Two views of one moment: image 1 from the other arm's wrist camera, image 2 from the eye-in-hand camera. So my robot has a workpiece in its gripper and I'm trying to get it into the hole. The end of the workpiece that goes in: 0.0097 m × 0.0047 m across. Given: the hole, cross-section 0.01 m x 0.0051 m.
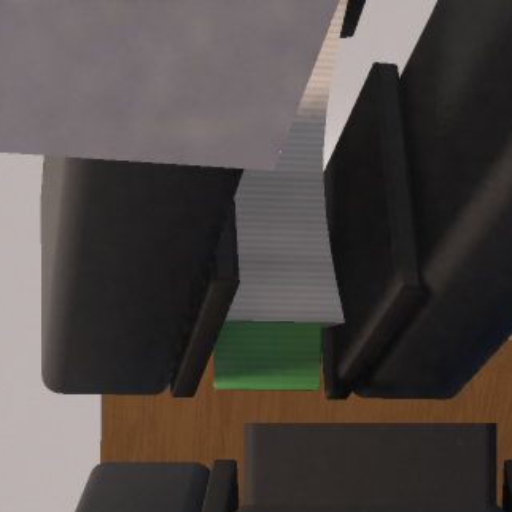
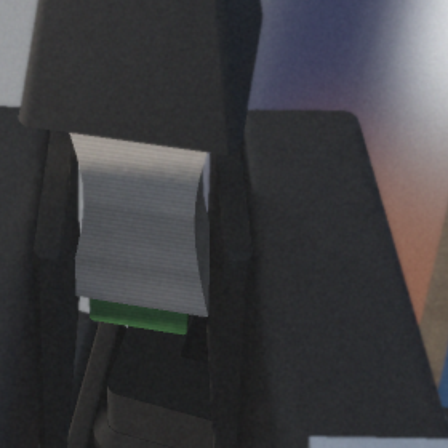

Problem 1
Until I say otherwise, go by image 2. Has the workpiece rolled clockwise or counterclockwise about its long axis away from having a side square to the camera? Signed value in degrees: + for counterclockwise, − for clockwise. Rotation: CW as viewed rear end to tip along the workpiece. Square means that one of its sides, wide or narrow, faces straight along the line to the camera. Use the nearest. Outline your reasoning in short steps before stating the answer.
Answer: Across its tip, its midline runs from [96, 301] to [188, 315]
Square to the camera, that would run from [95, 307] to [188, 309]
So it's rolled about 10° clockwise
Final answer: -10
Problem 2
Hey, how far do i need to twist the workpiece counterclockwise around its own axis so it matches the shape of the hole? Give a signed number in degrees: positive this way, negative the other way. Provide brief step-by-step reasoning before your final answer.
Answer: Across its tip, its midline runs from [96, 301] to [188, 315]
Matched to the hole, that would run from [98, 296] to [186, 320]
So it's rolled about 7° counterclockwise
Final answer: -7
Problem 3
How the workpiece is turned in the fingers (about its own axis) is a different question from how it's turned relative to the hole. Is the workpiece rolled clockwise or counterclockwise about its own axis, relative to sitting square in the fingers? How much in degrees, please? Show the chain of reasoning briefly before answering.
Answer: Across its tip, its midline runs from [96, 301] to [188, 315]
Square in the fingers, that would run from [95, 307] to [188, 309]
So it's rolled about 10° clockwise
Final answer: Clockwise, 10°
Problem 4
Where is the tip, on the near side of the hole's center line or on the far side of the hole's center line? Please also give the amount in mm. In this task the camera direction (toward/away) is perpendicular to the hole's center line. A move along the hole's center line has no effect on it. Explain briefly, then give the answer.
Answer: Image 2: tip at [142, 308], hole at [235, 348]
Image 1: tip at [266, 389], hole at [370, 425]
Let g be the gap along the axis, d the offset away from image 2's camera, and s the offset to the right in image 2
s ≈ -9.5 mm
In image 2 it looks 2.8 mm out along the axis: 0.55 g + 0.83 d + 0.06 s = 2.8
In image 1 it looks 3.3 mm out along the axis: 1.0 g - 0.03 d - 0.01 s = 3.3
Solving: g = 3.3 mm, d = 1.9 mm
Final answer: Far side, 1.9 mm
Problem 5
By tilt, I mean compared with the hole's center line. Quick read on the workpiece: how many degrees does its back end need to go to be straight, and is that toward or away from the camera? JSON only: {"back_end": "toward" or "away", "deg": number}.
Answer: {"back_end": "away", "deg": 2}
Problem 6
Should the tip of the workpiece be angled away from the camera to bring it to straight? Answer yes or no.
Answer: no
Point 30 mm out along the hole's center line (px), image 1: [370, 103]
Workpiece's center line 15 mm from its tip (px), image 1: [267, 227]
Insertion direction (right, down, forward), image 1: [0.00, 1.00, -0.03]
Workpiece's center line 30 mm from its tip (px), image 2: [144, 107]
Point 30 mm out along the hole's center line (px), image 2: [256, 147]
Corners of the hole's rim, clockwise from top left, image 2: [193, 315], [289, 340], [278, 382], [180, 356]
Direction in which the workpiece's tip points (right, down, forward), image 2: [0.00, 0.66, 0.75]
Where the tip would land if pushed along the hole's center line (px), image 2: [141, 327]
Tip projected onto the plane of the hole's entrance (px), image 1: [266, 425]
